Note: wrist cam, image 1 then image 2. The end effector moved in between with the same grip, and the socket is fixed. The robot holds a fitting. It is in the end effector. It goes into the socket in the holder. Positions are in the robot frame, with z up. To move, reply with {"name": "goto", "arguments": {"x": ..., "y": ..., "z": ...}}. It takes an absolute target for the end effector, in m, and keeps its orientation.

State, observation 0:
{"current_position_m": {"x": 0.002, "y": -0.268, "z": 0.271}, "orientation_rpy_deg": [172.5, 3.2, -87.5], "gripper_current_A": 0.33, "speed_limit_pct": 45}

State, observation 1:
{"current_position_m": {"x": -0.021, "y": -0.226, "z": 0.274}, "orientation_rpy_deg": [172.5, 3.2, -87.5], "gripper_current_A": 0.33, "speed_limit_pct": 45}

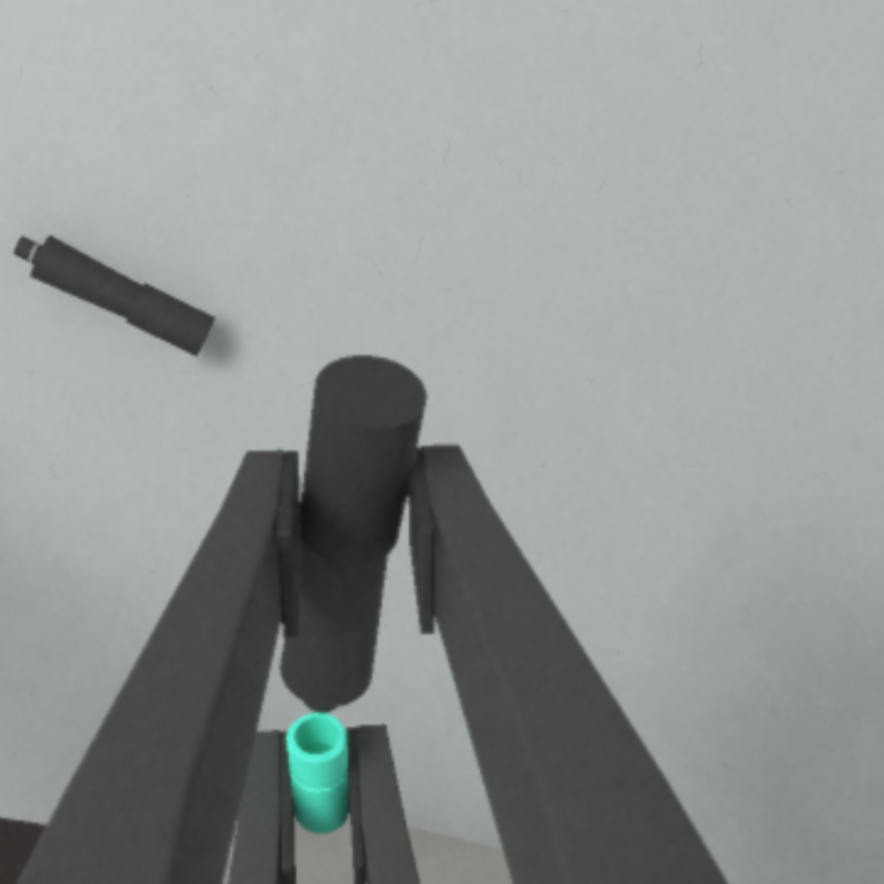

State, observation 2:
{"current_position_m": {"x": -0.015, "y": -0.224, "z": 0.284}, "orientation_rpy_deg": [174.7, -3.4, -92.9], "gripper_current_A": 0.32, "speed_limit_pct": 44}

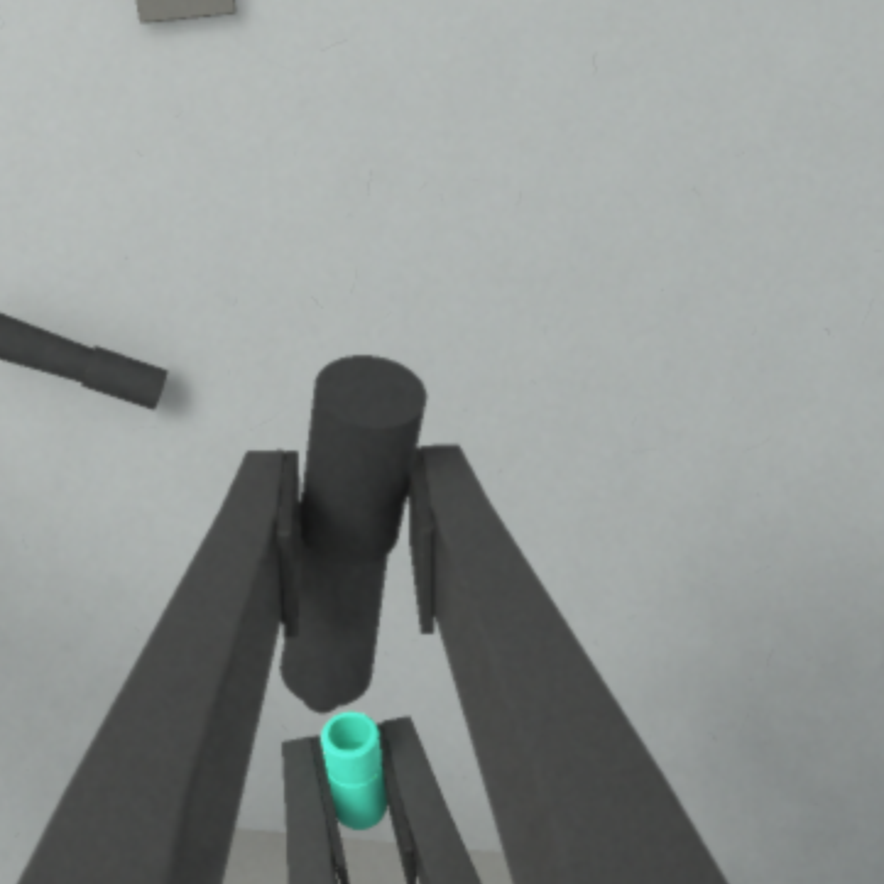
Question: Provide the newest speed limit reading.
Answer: 44%

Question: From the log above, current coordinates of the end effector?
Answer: {"x": -0.015, "y": -0.224, "z": 0.284}
